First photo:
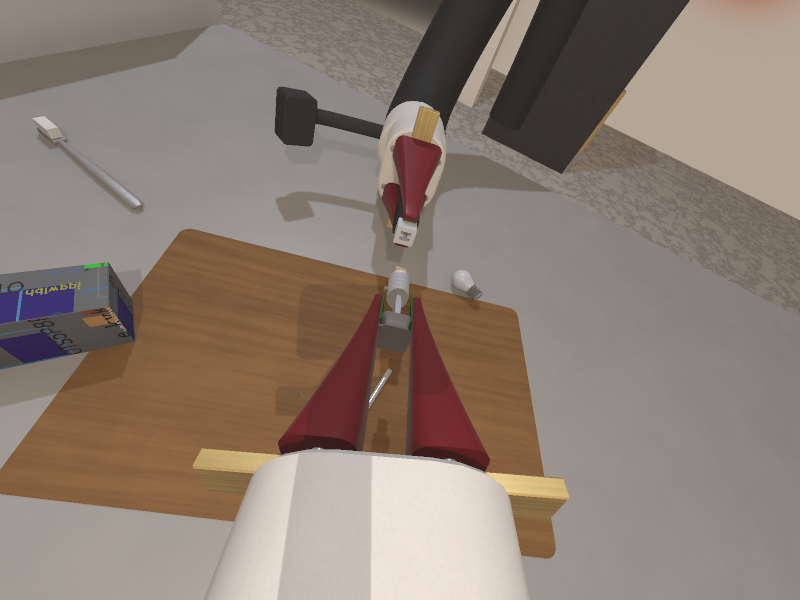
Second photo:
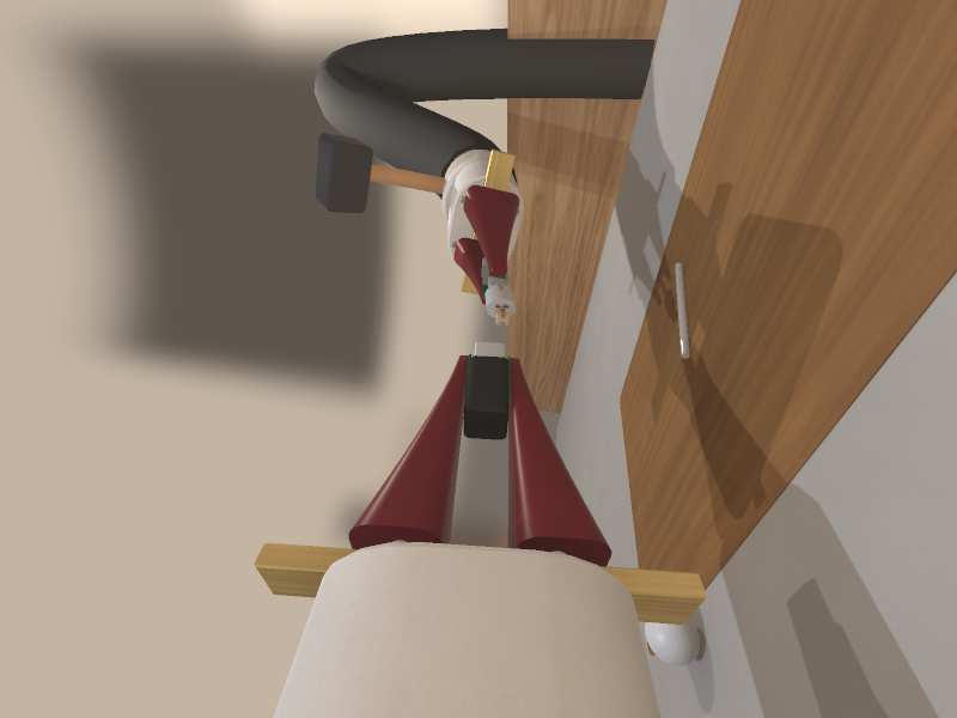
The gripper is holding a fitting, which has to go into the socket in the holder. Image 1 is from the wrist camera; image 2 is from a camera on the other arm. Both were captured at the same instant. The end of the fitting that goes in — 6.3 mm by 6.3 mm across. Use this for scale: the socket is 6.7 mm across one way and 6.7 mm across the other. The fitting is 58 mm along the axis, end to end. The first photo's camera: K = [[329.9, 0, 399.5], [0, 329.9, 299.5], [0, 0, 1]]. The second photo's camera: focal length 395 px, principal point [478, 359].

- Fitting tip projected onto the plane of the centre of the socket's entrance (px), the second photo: [502, 354]

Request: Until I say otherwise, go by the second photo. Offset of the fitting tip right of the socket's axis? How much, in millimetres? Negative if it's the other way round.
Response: +5.7

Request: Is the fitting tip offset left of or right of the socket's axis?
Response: Right
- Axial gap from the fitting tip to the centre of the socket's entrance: 29.6 mm
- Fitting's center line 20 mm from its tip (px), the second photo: [499, 299]
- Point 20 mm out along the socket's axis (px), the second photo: [491, 329]
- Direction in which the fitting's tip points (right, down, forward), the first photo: [0.05, -0.61, 0.79]
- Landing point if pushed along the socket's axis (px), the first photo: [402, 243]

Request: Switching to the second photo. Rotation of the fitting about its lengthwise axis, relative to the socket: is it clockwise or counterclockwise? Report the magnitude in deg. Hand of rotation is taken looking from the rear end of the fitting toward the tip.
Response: 0°
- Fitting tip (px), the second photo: [502, 319]
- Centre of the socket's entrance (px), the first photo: [404, 236]

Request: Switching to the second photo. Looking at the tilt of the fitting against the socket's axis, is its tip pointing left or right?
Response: Right
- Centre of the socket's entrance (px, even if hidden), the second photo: [489, 354]
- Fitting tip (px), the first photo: [399, 271]
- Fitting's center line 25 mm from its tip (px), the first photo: [397, 296]
